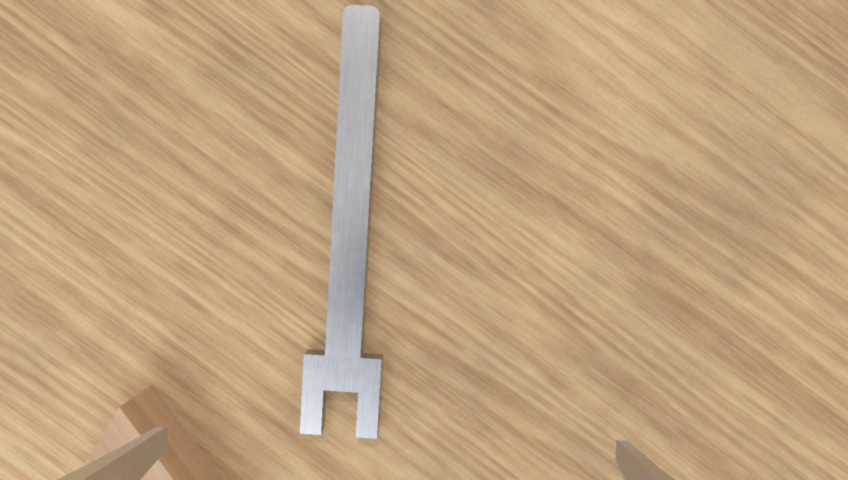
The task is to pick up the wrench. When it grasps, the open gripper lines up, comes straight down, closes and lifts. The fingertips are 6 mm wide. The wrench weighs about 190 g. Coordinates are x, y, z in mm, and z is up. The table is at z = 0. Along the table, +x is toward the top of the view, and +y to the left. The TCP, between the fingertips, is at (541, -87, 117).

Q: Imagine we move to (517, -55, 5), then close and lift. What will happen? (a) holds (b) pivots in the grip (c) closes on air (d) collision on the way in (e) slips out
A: a

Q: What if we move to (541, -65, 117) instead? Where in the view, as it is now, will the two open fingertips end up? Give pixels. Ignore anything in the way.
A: (78, 436) and (523, 448)
